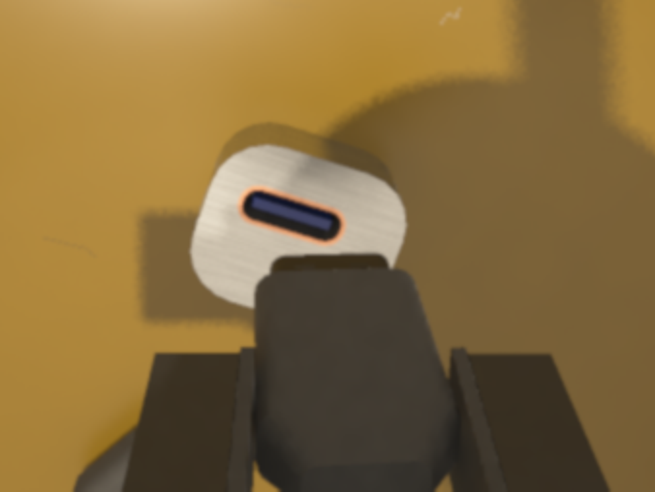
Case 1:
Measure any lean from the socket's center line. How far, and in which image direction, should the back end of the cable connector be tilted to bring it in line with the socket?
2.6° to the left

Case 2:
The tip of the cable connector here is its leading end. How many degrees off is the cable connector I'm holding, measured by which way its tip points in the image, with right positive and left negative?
-2.6°

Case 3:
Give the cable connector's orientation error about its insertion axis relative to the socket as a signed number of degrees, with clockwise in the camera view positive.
-18.3°

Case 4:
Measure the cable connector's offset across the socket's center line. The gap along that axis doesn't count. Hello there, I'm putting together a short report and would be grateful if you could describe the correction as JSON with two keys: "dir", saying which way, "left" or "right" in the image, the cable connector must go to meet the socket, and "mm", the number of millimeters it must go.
{"dir": "left", "mm": 5.9}

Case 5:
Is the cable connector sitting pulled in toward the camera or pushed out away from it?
Pulled in toward the camera, 2.5 mm.

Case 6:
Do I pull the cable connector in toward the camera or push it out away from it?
Push it out away from the camera, 2.5 mm.

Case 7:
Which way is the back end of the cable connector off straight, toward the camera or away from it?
Away from the camera, by 4.6°.

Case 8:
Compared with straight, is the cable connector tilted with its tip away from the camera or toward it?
It's tilted with its tip toward the camera.

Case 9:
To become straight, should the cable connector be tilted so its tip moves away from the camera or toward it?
It should be tilted so its tip moves away from the camera.
